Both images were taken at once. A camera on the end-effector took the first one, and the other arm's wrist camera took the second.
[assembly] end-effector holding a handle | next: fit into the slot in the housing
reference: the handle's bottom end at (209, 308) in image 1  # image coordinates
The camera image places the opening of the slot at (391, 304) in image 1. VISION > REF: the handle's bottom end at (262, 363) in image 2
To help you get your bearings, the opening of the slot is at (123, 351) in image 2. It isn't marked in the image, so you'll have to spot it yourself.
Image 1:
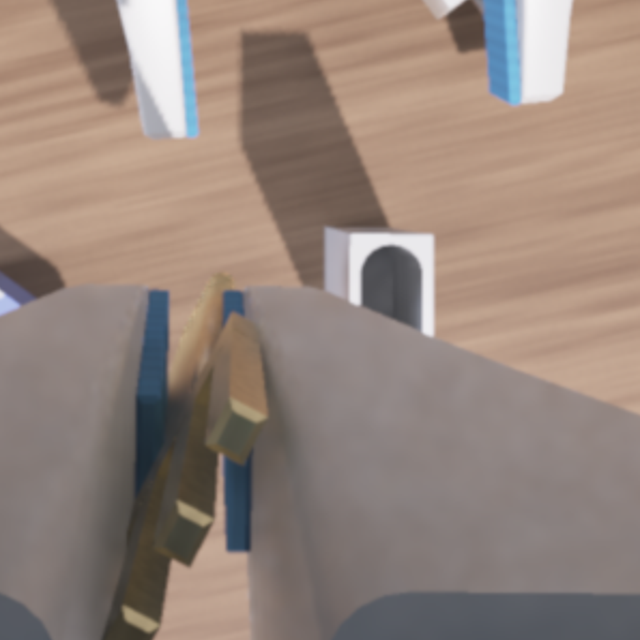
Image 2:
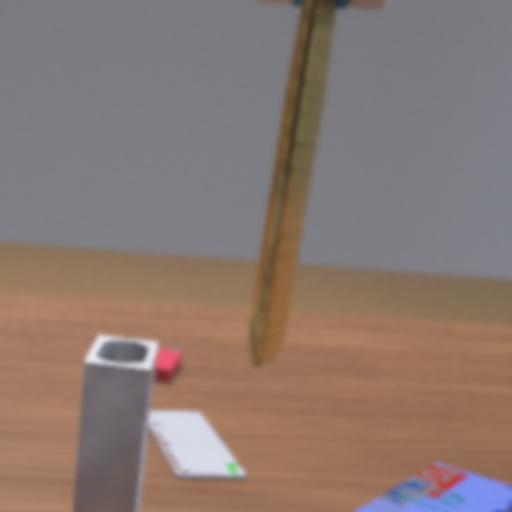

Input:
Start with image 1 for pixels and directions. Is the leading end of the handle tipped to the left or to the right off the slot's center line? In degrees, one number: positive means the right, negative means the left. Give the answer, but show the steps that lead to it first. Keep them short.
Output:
Leading end at (209, 308)
50 mm back along its center line: (199, 361)
If it were straight, that would be at (202, 346)
The difference has a component of 3.6 px to the left
At about 10.25 px/mm, that's 3.6 / 10.25 = 0.4 mm
Its tail end leans asin(0.4 / 50) = 0° that way
Answer: 0
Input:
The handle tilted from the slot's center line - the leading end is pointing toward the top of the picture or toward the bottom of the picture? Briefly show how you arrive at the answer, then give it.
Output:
Leading end at (209, 308)
50 mm back along its center line: (199, 361)
If it were straight, that would be at (202, 346)
The difference has a component of 14.5 px toward the bottom of the picture
At about 10.37 px/mm, that's 14.5 / 10.37 = 1.4 mm
Its tail end leans asin(1.4 / 50) = 2° that way, so its leading end points toward the top of the picture
Answer: Up
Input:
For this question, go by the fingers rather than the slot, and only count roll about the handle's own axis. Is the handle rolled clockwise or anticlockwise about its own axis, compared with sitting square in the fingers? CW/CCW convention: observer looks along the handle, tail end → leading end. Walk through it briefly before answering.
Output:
Across its leading end, its midline runs from (202, 304) to (216, 311)
Square in the fingers, that would run from (201, 307) to (217, 308)
So it's rolled about 27° clockwise
Answer: Clockwise
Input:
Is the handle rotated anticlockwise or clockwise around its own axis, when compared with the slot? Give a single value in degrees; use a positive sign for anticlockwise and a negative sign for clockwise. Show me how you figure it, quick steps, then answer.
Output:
Across its leading end, its midline runs from (202, 304) to (216, 311)
Matched to the slot, that would run from (201, 307) to (217, 308)
So it's rolled about 27° clockwise
Answer: -27
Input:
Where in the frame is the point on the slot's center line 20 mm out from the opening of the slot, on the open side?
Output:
(410, 316)
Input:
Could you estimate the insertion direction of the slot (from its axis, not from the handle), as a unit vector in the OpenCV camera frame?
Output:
[0.01, 0.08, 1.00]
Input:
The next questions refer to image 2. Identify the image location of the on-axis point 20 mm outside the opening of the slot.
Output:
(134, 235)
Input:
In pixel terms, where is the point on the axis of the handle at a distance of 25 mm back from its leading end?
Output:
(285, 216)
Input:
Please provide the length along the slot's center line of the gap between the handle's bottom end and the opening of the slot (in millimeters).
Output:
0.5
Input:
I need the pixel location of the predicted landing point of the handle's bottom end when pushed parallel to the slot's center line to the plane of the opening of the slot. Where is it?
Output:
(261, 366)
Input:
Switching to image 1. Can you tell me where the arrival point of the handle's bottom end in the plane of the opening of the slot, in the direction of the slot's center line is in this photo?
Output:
(209, 307)
